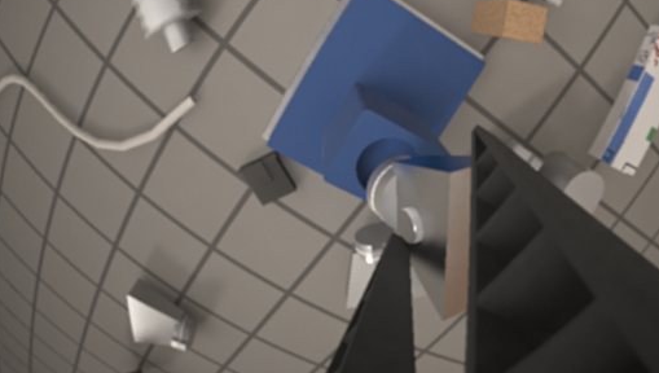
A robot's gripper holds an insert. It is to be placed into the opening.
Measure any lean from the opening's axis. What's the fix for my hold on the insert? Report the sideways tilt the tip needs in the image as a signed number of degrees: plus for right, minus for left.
18°

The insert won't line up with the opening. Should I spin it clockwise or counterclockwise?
Spin it 32° clockwise.

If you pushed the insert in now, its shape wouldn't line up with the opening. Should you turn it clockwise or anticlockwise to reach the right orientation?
Turn it clockwise.

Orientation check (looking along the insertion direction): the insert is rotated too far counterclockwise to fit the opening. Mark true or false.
True

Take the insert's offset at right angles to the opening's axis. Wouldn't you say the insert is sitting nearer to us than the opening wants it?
No

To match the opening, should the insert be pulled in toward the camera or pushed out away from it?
Pulled in

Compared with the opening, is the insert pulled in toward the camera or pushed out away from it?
Pushed out
